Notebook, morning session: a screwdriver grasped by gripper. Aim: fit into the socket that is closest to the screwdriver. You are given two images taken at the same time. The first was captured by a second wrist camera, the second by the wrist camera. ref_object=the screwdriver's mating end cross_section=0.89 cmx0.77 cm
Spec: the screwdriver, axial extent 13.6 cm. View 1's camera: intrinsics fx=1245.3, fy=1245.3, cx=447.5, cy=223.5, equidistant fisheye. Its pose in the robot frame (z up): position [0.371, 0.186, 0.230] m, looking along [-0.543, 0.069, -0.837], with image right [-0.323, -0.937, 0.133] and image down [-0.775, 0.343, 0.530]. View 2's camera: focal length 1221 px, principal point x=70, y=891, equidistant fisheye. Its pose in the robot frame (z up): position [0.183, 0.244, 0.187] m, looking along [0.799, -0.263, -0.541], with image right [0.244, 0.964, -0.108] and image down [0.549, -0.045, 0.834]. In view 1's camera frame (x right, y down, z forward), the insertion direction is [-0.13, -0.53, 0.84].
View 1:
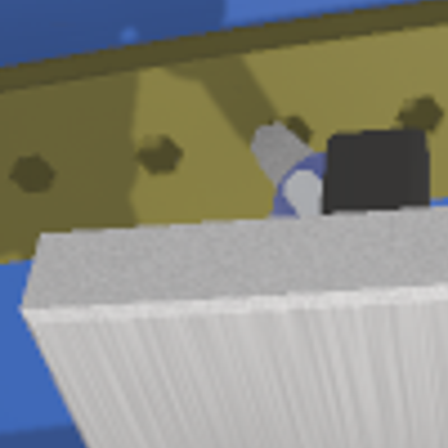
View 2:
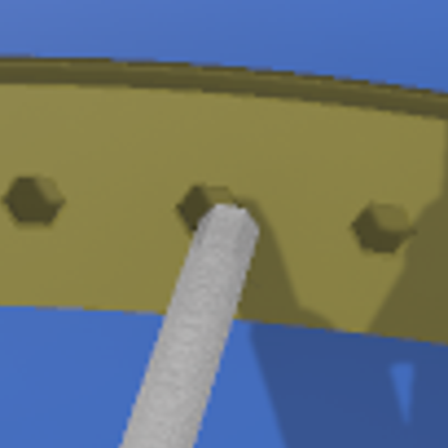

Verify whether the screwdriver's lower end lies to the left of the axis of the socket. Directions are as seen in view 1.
Yes
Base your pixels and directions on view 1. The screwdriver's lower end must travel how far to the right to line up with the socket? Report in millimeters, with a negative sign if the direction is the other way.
+3.3
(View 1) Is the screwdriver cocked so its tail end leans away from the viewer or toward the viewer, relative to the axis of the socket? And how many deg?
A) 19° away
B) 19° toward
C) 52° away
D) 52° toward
B
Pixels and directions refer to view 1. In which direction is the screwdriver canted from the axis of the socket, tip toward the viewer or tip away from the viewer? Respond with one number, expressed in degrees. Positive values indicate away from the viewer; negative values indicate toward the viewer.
+19
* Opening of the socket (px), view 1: x=288, y=136
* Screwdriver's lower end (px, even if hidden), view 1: x=271, y=144
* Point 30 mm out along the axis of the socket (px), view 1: x=292, y=217
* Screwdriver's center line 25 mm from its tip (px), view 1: x=292, y=166
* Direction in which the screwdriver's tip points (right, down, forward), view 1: [-0.28, -0.22, 0.93]
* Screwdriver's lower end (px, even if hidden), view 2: x=230, y=222
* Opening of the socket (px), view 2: x=208, y=212
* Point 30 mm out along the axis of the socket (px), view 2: x=203, y=308
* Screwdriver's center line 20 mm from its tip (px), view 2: x=200, y=315
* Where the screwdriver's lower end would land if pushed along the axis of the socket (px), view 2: x=230, y=215
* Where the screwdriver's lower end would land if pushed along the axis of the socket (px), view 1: x=271, y=138
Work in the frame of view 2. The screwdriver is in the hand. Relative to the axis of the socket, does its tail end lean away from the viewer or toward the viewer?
Away
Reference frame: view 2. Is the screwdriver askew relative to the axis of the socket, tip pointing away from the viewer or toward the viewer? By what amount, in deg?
17° toward
